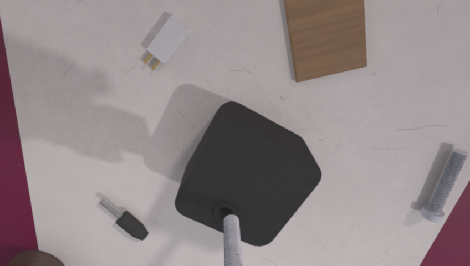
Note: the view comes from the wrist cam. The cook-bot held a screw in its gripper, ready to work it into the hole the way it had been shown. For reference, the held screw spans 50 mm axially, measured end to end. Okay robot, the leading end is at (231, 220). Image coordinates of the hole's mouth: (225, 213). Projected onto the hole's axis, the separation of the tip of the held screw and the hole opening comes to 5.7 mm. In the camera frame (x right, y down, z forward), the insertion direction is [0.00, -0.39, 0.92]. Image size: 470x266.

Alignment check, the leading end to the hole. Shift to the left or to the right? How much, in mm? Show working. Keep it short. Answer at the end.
Leading end at (231, 220), hole at (225, 213)
Gap along the axis ≈ 5.7 mm
Pushed straight in, it lands at (231, 212)
Its miss has a component of 6.0 px to the right
Scale that way ≈ 1.88 px/mm
Offset = 6.0 / 1.88 = 3.2 mm
So: left, 3.2 mm
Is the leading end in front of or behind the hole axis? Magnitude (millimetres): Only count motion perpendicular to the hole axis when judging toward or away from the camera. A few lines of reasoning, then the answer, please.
Leading end at (231, 220), hole at (225, 213)
Gap along the axis ≈ 5.7 mm
Pushed straight in, it lands at (231, 212)
Its miss has a component of 0.8 px toward the viewer
Scale that way ≈ 1.51 px/mm
Offset = 0.8 / 1.51 = 0.5 mm
So: in front, 0.5 mm
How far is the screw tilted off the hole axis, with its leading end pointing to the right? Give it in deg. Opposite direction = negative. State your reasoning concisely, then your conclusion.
Leading end at (231, 220)
20 mm back along its center line: (232, 251)
If it were straight, that would be at (230, 251)
The difference has a component of 2.1 px to the right
At about 2.25 px/mm, that's 2.1 / 2.25 = 0.9 mm
Its tail end leans asin(0.9 / 20) = 3° that way, so its leading end points to the left
So: -3
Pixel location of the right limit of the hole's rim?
(233, 213)
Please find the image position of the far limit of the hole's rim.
(225, 219)
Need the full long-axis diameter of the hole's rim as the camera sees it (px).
16 px
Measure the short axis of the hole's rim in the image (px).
12 px
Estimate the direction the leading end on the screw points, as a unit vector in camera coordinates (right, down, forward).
[-0.05, -0.38, 0.92]
